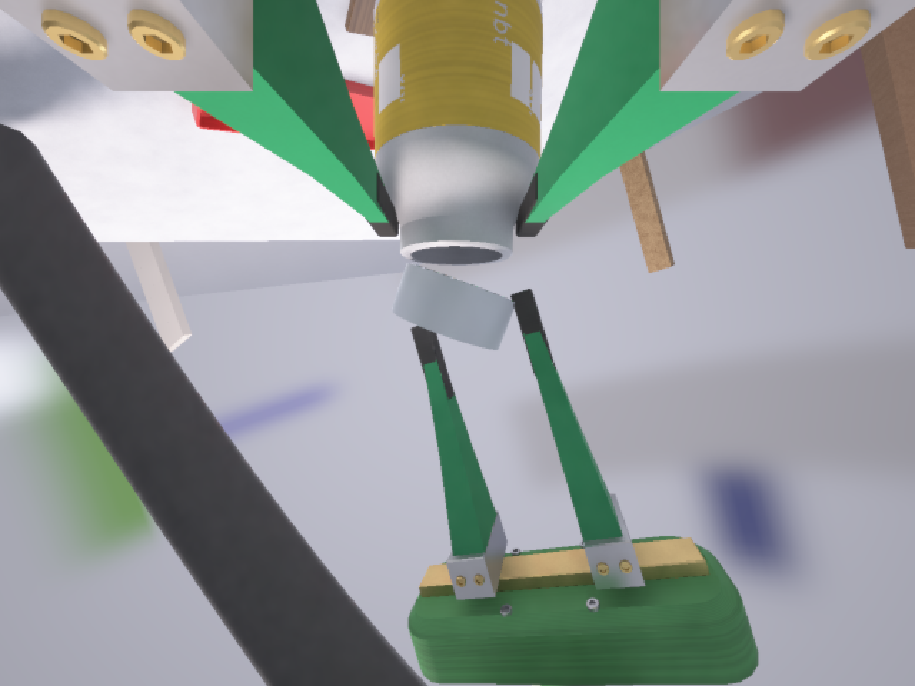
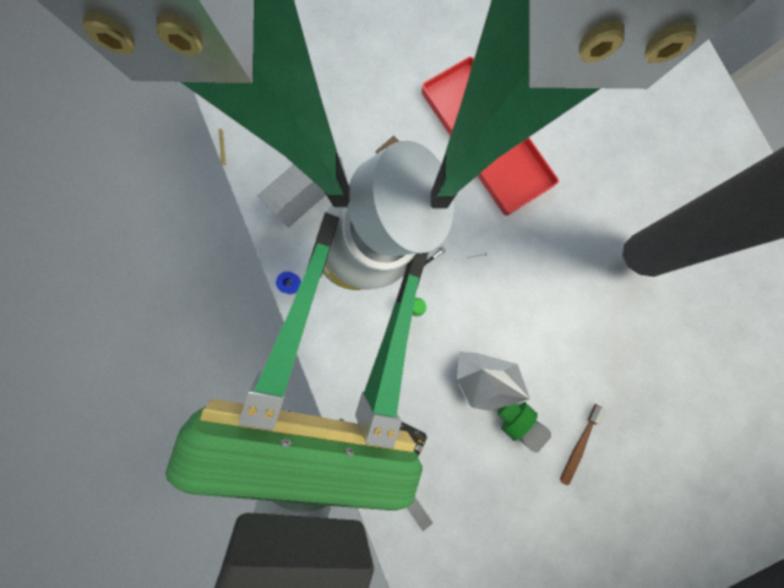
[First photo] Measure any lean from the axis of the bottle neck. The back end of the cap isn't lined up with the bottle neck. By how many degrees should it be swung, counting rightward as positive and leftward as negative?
+20°
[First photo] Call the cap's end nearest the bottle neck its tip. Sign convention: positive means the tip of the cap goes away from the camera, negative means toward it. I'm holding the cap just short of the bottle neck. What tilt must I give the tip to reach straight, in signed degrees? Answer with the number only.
5
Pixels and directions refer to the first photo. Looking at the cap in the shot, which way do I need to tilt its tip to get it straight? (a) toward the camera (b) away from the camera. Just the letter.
b
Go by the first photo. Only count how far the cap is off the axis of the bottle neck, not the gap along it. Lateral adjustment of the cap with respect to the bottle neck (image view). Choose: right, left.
Left
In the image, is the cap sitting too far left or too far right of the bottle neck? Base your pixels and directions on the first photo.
Right
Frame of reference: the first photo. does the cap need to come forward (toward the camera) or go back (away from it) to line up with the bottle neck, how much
forward, 8.8 mm
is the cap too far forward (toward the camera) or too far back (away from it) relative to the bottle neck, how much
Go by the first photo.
too far back, 8.8 mm
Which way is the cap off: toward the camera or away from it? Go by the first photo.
Away from the camera, 8.8 mm.
